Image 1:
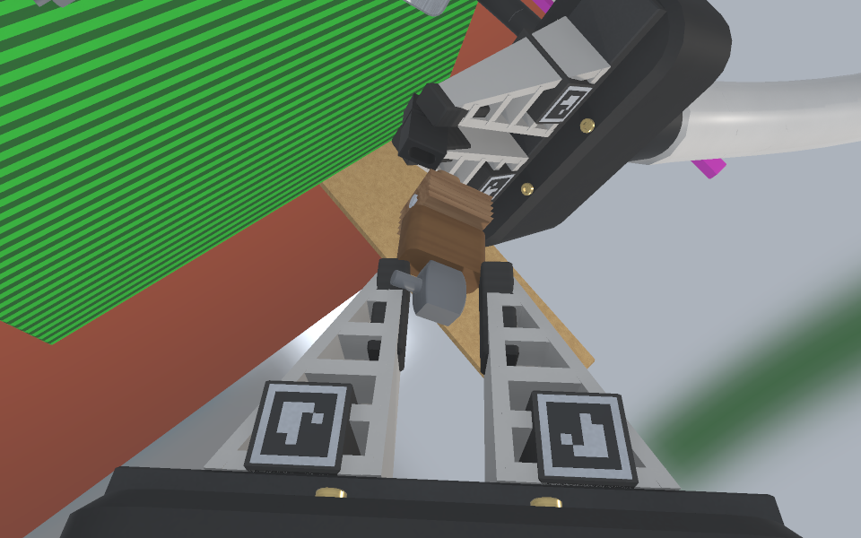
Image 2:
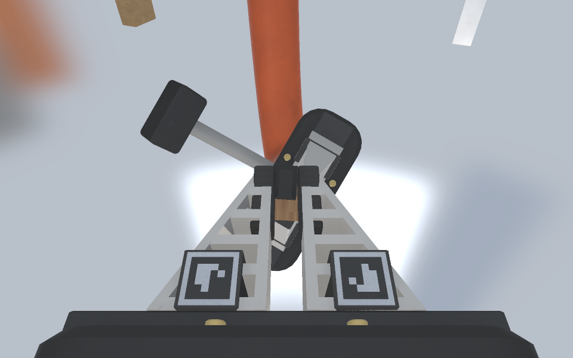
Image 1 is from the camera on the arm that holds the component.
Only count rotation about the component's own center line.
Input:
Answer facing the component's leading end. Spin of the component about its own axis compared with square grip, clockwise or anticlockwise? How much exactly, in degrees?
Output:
28° anticlockwise
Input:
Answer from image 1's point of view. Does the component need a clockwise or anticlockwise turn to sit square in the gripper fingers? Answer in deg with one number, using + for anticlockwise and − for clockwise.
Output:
28
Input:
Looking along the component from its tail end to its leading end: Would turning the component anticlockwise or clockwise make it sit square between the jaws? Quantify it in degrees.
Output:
28° anticlockwise
